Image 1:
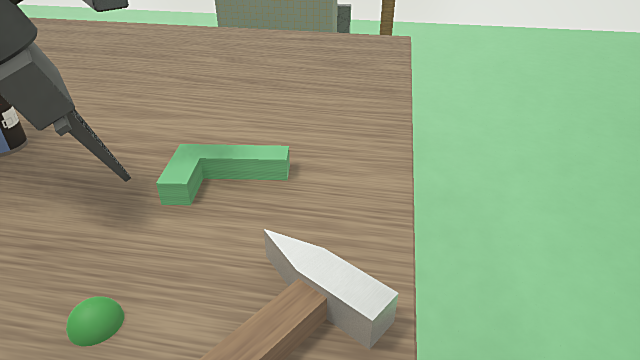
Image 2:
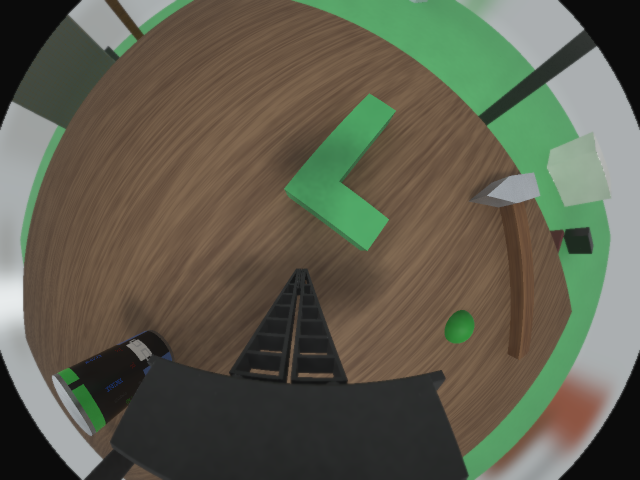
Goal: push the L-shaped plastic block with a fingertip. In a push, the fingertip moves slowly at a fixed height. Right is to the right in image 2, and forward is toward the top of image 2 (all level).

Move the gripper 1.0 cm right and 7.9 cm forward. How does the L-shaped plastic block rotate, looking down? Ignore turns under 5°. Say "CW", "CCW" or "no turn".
CW
